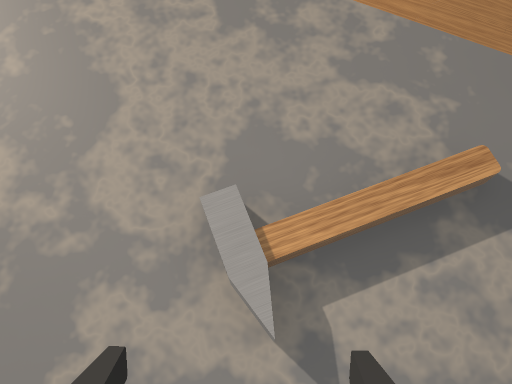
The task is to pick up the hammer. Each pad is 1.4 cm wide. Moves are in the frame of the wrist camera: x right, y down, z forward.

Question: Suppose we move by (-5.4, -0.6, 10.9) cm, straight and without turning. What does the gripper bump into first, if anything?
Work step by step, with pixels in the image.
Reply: Path of the gripper's tip: (238, 363) to (162, 284)
Height above the table: 9.1 cm to -0.8 cm
After 7.9 cm, a finger hits the hammer at (258, 314).
Answer: The hammer
